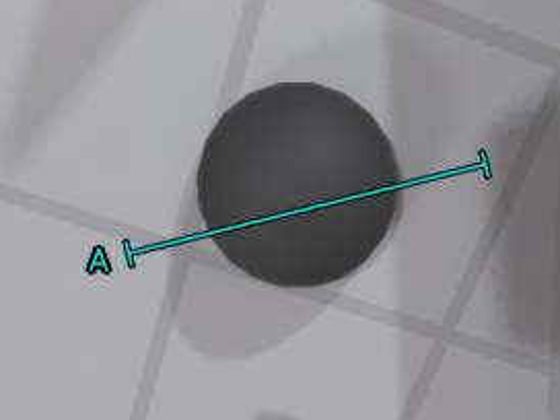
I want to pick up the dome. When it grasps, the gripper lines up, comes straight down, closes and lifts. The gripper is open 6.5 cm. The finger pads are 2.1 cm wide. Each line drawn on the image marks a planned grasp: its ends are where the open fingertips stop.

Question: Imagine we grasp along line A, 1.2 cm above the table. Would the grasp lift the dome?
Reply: No.
